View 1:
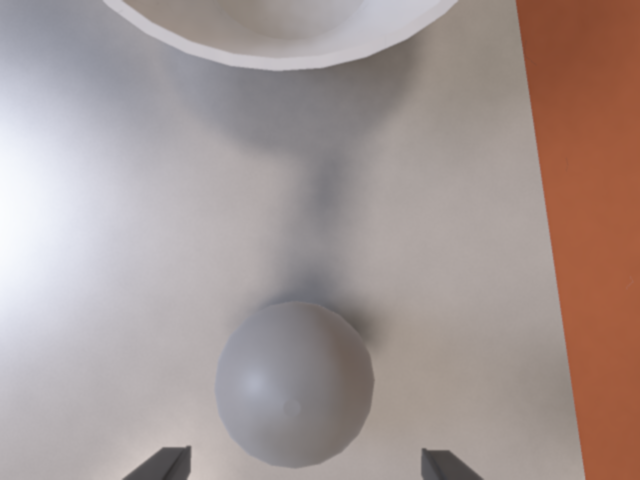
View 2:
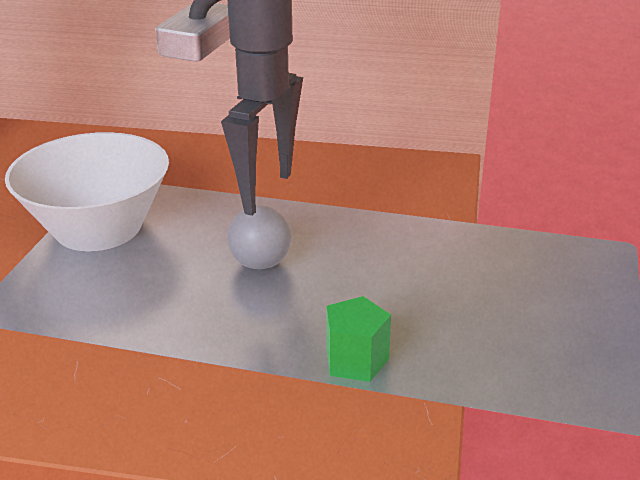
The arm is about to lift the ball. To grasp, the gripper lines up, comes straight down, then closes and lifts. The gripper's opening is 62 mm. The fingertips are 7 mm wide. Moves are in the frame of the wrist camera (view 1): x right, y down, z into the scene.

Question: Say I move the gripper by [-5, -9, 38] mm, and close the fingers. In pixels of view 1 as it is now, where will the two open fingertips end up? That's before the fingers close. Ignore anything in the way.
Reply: [207, 383] and [383, 385]

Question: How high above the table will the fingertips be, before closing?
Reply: 34 mm

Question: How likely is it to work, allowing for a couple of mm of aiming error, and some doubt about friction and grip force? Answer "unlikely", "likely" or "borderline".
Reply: likely
